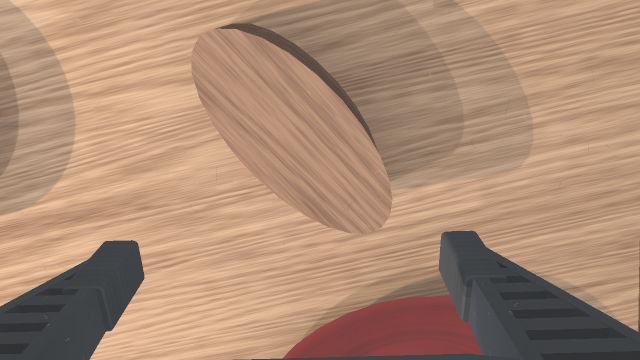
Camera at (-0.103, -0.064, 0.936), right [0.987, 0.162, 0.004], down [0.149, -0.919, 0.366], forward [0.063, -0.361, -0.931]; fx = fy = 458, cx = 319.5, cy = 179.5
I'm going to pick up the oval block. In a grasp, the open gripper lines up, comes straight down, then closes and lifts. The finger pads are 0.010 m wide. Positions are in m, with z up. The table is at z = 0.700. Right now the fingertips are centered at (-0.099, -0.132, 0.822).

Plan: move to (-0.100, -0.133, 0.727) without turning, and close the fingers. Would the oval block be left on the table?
No.

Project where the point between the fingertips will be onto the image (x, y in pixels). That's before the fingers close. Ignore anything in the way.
(300, 154)

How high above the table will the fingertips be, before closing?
0.027 m
